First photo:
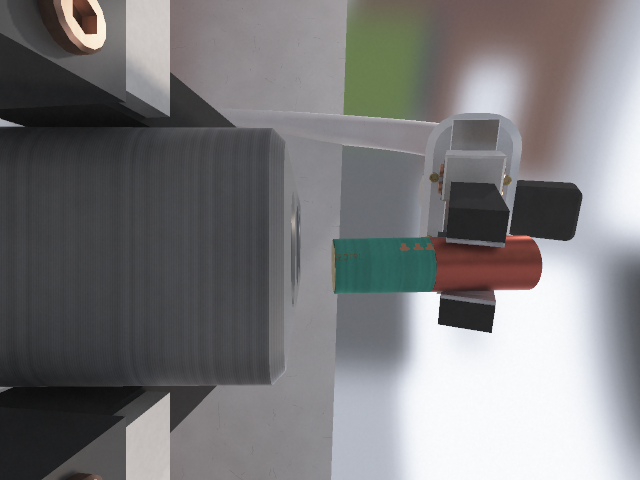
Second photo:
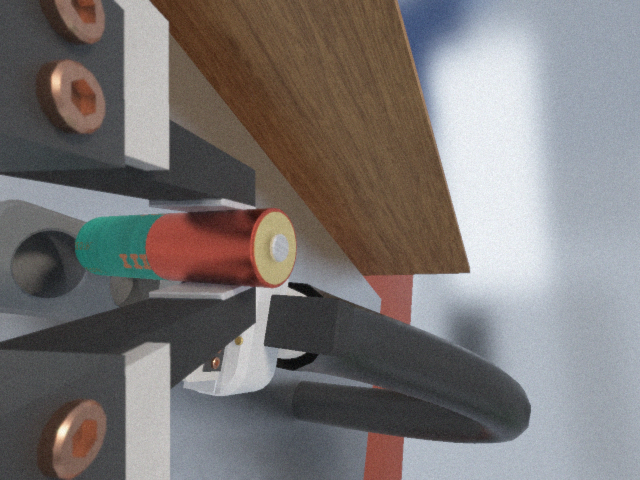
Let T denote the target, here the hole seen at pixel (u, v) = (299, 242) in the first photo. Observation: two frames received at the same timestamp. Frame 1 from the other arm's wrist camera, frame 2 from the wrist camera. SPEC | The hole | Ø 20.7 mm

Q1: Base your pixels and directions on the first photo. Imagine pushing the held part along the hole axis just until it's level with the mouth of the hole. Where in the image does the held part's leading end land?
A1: (299, 266)

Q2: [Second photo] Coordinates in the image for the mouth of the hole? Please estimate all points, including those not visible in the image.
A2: (53, 264)

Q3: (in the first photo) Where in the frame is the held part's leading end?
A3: (332, 266)

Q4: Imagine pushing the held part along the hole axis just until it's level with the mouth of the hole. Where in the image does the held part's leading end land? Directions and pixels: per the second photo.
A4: (83, 246)

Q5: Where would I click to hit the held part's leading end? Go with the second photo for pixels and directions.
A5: (104, 245)

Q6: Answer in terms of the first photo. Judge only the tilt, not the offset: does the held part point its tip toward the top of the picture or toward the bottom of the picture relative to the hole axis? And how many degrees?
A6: 1° down

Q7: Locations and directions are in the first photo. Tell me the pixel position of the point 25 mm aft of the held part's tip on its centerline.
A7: (407, 264)

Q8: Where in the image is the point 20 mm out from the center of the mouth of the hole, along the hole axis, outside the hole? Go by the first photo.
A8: (356, 242)

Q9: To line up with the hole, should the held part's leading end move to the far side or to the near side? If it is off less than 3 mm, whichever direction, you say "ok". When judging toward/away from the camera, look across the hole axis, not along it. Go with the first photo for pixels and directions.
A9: far side

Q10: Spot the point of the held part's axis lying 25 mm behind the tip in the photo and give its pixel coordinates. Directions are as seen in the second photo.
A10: (158, 246)
